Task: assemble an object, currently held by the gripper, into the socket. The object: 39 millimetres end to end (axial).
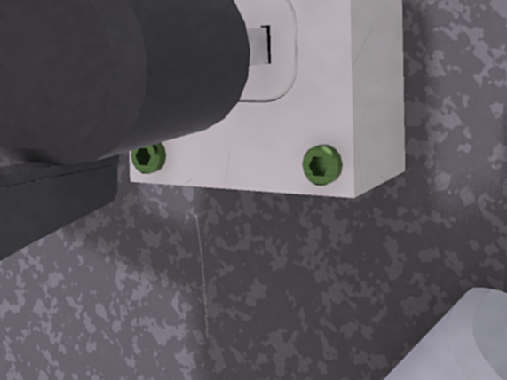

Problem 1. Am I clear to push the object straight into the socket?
Not yet. Swing the object's rear end 2.5 degrees toward the top of the picture and 2.6 degrees away from the viewer, pivoting on its tip. Then slide it straight in.
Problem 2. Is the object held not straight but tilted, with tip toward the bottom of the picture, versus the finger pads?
No
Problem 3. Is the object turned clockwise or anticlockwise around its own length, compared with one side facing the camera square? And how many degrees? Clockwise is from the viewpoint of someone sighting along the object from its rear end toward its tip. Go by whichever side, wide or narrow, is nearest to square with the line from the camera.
Clockwise, 3.1 degrees
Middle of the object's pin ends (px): [233, 45]
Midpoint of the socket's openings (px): [235, 44]
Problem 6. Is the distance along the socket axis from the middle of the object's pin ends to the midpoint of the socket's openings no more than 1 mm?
Yes
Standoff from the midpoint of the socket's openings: 0.6 mm
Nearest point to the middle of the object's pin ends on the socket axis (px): [233, 45]
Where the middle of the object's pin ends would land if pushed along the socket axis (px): [235, 45]
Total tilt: 3.6 degrees
